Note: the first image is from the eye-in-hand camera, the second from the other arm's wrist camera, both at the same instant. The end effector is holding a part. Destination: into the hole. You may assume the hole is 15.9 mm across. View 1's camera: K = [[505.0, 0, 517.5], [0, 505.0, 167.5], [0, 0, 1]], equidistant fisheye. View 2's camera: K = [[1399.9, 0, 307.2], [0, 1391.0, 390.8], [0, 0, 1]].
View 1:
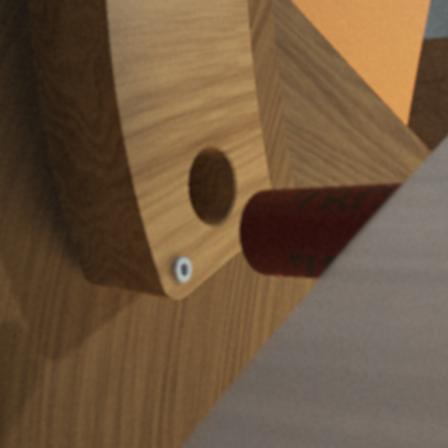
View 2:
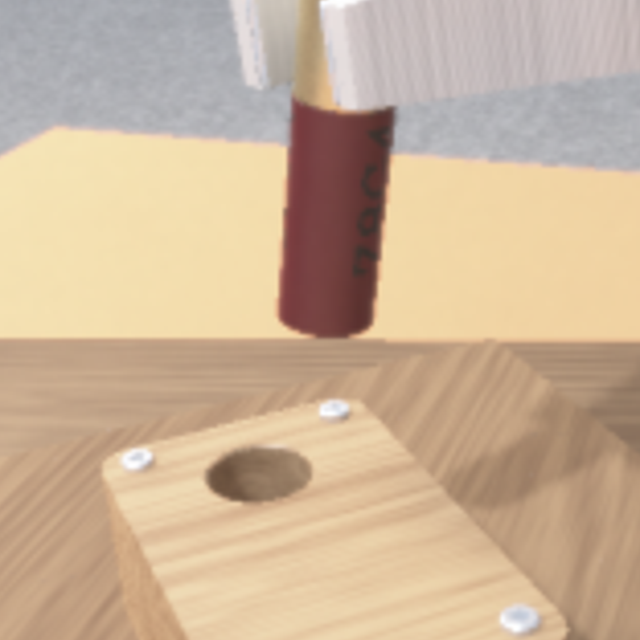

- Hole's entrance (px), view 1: (214, 185)
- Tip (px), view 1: (266, 232)
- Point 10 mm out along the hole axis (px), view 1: (252, 185)
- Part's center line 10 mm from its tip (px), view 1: (312, 232)
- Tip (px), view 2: (325, 318)
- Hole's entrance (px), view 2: (260, 472)
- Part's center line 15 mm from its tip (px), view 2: (333, 224)
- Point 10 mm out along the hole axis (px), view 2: (254, 413)
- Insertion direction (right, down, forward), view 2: [0.07, 0.88, 0.47]
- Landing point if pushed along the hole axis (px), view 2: (334, 439)
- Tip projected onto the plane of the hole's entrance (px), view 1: (178, 228)
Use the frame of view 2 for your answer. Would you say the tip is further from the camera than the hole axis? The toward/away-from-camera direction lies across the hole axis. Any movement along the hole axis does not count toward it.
Yes
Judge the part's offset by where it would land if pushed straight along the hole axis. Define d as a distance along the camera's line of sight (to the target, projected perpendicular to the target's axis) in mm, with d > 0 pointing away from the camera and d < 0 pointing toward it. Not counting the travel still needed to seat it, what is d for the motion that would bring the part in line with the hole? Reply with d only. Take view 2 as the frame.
-7.8
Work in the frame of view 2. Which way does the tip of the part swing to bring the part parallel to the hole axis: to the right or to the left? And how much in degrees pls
8° right
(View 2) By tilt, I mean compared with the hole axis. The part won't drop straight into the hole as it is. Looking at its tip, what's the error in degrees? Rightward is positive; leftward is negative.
-8°
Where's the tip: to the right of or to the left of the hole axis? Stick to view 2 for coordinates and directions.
Right
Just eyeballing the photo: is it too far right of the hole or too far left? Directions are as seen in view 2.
It's too far right.
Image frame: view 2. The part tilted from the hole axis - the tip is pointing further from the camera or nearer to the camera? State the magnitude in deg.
2° further
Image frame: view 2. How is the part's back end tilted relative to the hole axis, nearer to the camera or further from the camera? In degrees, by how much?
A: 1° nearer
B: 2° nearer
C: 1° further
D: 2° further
B
